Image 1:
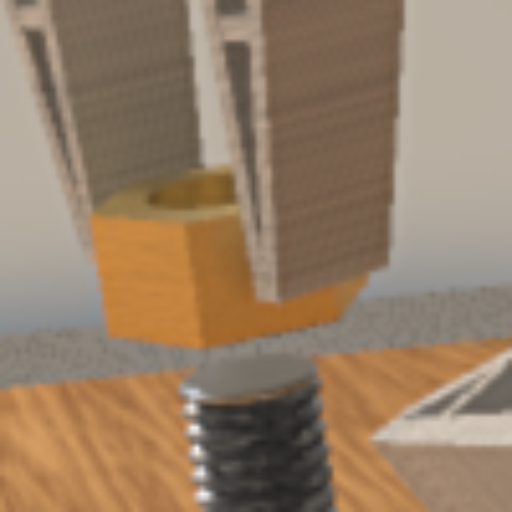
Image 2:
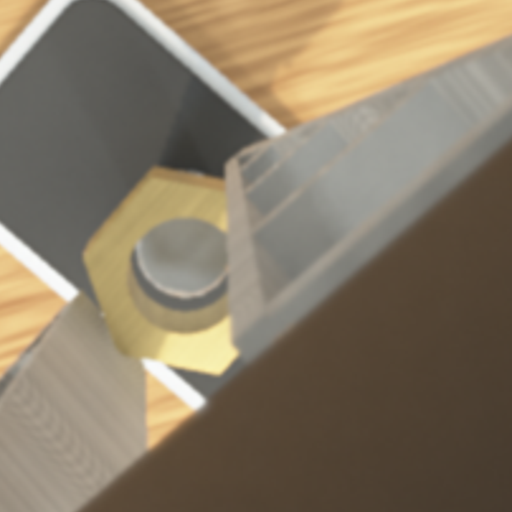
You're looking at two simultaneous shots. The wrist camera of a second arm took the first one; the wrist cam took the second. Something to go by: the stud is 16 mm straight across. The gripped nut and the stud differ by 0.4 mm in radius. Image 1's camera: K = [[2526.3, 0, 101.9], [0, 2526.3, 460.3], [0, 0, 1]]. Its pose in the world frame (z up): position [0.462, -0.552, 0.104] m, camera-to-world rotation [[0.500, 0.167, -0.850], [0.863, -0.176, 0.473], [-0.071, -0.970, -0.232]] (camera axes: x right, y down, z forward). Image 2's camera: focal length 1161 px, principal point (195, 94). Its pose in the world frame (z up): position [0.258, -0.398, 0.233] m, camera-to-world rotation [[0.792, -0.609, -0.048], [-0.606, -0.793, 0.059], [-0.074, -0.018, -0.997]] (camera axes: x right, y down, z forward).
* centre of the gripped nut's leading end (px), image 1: (239, 310)
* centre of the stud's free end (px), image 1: (248, 373)
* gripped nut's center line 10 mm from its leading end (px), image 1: (226, 221)
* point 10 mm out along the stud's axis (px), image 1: (235, 285)
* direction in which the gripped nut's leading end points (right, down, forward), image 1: [0.15, 0.94, 0.30]
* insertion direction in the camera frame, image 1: [0.15, 0.94, 0.30]
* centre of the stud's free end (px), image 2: (185, 248)
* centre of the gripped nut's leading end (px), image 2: (185, 257)
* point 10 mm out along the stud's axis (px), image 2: (185, 261)
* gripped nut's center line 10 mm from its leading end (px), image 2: (185, 271)
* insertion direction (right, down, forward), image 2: [-0.01, -0.06, 1.00]
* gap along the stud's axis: 7.2 mm
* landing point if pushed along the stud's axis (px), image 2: (185, 248)
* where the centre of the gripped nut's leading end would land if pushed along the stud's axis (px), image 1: (248, 373)
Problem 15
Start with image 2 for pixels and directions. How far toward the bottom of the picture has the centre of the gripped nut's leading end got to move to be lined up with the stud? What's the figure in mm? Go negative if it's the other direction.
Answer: 0.0
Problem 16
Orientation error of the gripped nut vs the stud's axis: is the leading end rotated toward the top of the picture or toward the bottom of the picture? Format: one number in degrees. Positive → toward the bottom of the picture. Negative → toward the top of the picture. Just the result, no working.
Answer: 0
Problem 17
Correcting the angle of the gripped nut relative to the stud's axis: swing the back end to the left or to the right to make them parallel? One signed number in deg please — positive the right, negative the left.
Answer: 0
